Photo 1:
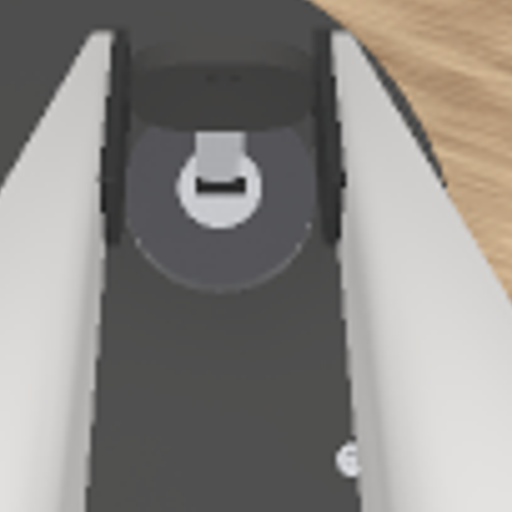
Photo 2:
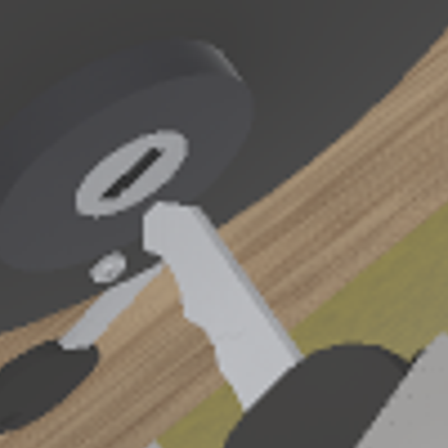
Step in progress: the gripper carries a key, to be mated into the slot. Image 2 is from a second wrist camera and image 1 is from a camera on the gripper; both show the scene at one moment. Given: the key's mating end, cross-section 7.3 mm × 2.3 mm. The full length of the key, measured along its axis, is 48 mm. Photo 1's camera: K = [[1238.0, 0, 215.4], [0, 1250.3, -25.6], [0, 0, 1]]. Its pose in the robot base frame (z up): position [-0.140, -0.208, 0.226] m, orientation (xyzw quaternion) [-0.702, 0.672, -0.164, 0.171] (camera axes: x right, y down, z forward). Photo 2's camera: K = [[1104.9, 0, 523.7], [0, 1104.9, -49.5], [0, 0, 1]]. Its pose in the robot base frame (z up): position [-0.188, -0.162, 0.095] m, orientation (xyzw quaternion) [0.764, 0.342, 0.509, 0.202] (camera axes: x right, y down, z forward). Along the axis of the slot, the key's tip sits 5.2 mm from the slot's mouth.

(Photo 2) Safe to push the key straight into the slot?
Yes. It's lined up and straight, so push it straight in.
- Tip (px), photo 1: (220, 176)
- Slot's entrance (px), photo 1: (220, 186)
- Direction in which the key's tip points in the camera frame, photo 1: [0.00, 0.46, 0.89]
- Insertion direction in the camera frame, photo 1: [0.00, 0.46, 0.89]
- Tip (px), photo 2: (156, 209)
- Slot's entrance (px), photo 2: (132, 174)
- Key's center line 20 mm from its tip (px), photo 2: (254, 355)
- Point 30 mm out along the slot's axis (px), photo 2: (280, 393)
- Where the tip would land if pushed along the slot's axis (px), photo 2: (132, 174)
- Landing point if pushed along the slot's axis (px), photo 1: (220, 186)
